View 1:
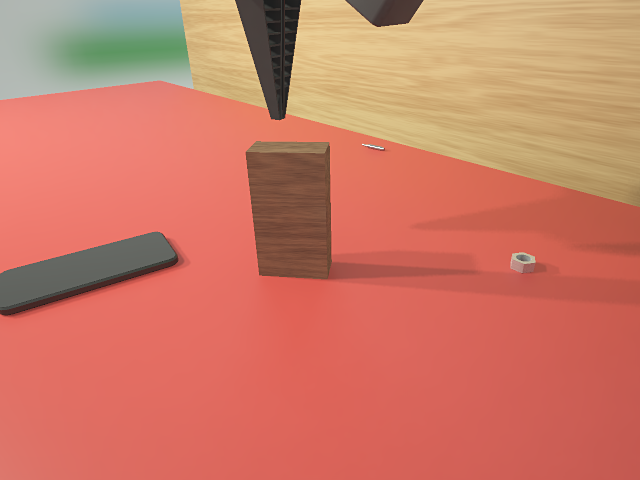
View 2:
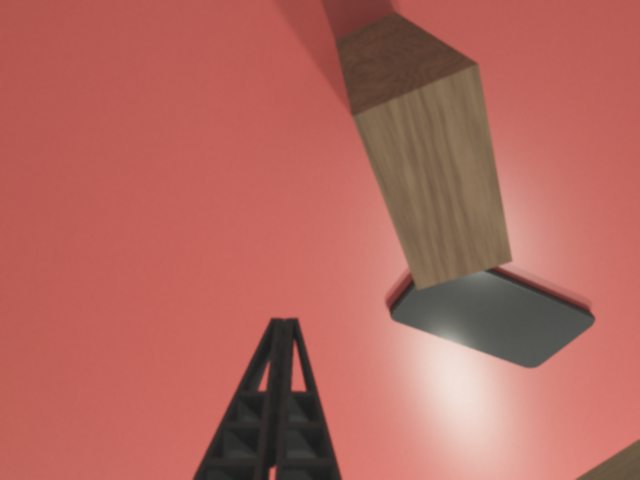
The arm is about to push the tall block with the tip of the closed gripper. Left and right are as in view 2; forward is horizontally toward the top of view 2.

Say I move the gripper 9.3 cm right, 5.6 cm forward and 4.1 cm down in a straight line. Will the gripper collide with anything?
Yes.
